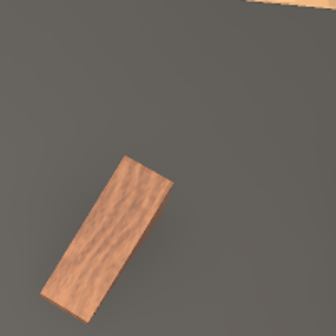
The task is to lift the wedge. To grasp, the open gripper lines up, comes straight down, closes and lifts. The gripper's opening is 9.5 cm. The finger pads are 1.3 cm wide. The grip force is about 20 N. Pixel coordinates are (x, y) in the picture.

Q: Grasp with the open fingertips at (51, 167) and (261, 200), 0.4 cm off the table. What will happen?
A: A finger catches its edge, and pushes it aside.
